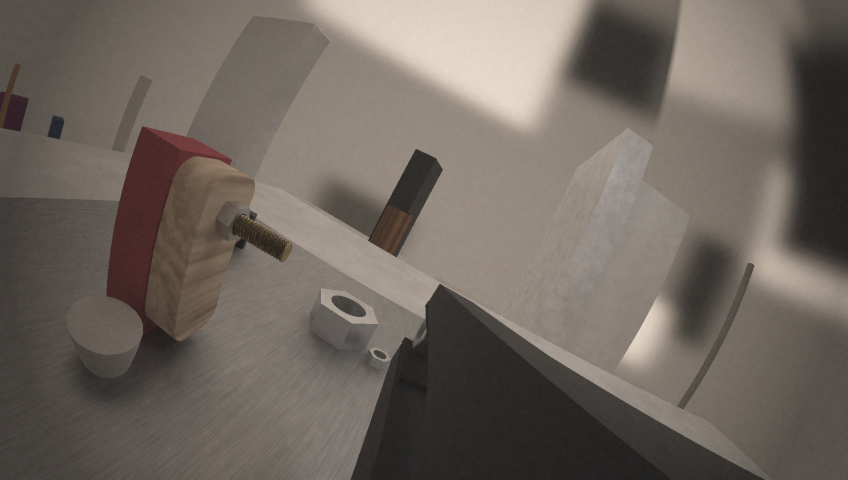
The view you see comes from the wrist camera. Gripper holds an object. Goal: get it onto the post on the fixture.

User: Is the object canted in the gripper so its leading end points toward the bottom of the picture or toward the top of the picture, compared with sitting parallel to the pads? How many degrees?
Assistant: Unclear from this view: somewhere between 46° up and 11° down. A closer look or another angle would help.
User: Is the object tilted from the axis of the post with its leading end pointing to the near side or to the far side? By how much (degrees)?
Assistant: far side, 2°
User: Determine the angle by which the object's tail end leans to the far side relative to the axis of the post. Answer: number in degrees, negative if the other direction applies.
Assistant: -2
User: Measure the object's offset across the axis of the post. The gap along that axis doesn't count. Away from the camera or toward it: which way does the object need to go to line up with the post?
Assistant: away
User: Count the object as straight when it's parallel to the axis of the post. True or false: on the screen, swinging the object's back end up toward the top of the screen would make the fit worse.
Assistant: False
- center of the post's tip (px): [287, 252]
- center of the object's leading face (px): [422, 329]
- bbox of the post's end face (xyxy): [281, 243, 292, 262]
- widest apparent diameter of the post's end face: 22 px
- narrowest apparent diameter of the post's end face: 6 px
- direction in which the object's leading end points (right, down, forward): [-0.86, -0.51, -0.07]
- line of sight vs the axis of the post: 75°
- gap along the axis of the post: 52.2 mm
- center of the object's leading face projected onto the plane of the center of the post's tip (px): [277, 255]
